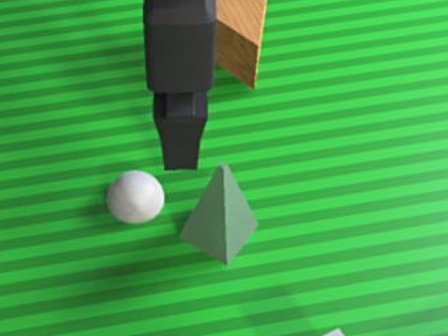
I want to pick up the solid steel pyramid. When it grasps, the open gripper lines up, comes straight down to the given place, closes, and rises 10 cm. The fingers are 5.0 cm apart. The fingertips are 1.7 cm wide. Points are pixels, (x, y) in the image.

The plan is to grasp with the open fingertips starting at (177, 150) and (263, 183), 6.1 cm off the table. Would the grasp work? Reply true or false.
true
